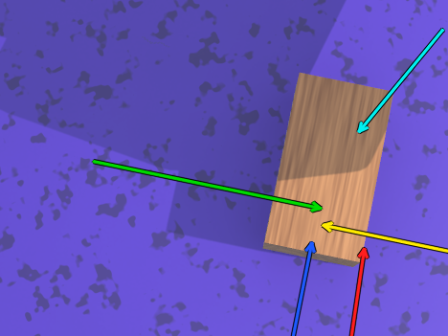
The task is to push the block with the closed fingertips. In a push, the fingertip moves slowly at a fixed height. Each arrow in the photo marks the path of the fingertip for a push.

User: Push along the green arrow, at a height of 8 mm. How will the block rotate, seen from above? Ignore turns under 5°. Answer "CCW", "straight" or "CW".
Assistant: CCW
